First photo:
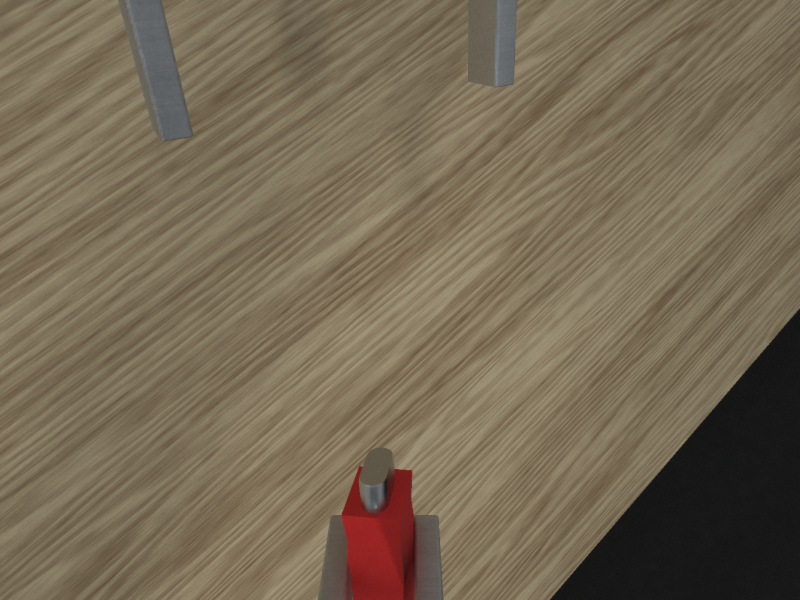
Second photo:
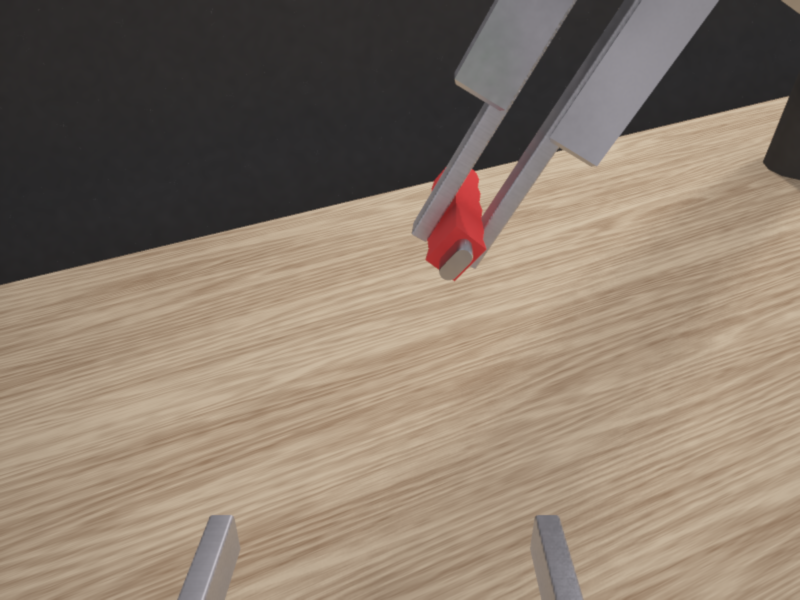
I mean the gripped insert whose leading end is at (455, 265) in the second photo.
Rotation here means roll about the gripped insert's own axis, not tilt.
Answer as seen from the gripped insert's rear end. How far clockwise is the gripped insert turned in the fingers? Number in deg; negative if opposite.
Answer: -9
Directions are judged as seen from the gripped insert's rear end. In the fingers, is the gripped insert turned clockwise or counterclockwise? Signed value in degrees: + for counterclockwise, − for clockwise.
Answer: 9
